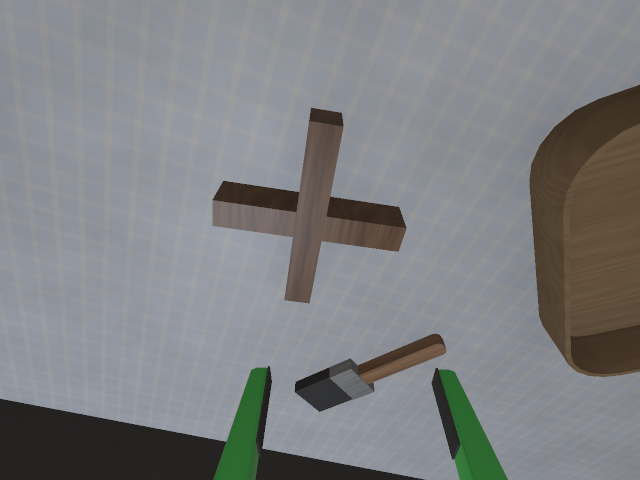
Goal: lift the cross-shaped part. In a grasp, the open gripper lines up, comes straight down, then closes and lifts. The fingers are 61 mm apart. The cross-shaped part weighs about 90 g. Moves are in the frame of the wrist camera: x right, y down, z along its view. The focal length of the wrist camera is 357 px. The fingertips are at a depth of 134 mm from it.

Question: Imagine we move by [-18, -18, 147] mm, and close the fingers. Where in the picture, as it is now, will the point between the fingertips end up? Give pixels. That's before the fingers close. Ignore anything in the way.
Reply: [312, 281]

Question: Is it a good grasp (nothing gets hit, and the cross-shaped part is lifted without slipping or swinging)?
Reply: Yes.

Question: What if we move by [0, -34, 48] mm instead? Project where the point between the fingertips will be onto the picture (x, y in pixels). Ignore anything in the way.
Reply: [343, 271]

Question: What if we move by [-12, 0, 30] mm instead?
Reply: [319, 350]

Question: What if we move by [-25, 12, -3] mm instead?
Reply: [284, 409]

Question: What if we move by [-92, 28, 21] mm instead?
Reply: [136, 421]

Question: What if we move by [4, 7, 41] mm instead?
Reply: [352, 356]

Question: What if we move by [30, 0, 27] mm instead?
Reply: [412, 352]

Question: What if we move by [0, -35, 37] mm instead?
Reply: [345, 272]

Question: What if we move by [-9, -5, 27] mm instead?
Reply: [326, 340]
